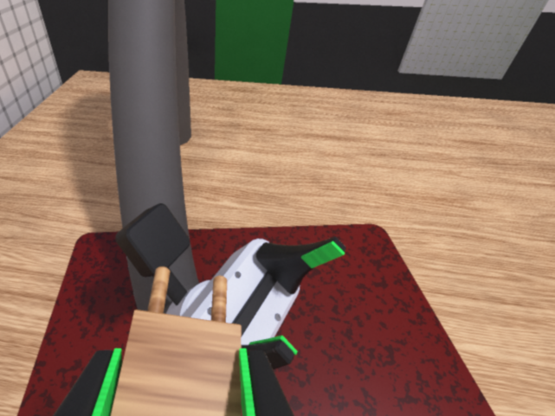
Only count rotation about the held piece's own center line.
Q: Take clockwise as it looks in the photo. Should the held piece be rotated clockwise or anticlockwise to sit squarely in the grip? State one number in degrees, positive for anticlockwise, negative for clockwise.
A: 11
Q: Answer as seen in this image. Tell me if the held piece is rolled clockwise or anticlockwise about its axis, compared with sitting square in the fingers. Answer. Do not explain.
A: clockwise
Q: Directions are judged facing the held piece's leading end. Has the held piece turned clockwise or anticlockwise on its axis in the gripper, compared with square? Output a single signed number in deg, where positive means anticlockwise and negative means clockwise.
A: 11
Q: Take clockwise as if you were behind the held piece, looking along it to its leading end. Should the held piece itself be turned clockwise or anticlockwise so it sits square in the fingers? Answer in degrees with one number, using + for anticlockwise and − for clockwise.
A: 11
